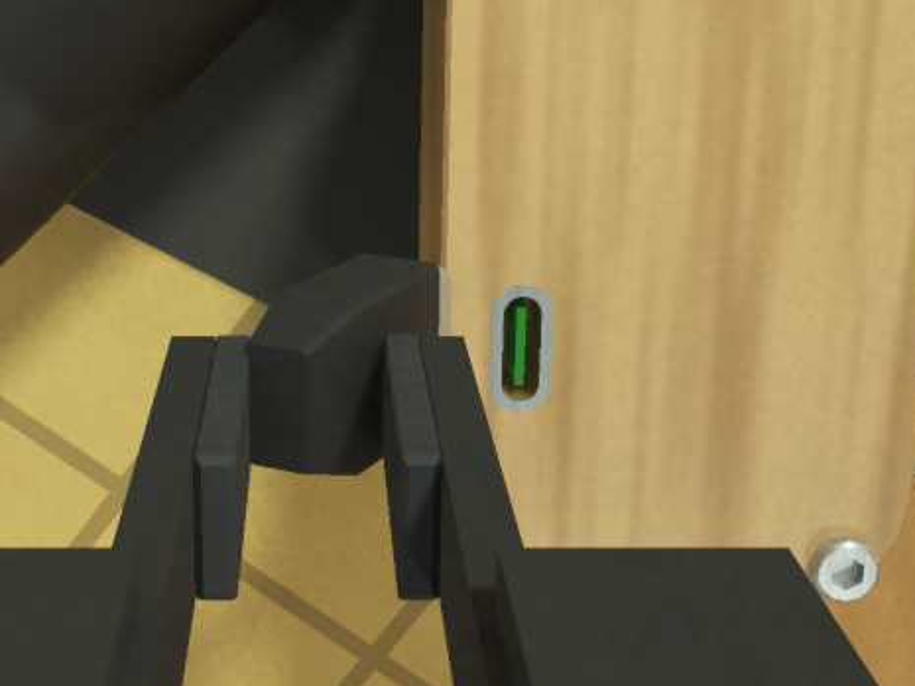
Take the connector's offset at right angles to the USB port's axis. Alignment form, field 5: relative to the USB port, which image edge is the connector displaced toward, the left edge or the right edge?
Left edge
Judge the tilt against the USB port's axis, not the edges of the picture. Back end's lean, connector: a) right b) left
b
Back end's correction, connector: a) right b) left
a
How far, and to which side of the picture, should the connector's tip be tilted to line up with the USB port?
27° to the left
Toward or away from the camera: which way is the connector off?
Toward the camera
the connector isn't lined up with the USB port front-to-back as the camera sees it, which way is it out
forward, toward the camera
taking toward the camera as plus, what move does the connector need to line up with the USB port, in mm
-5.1 mm
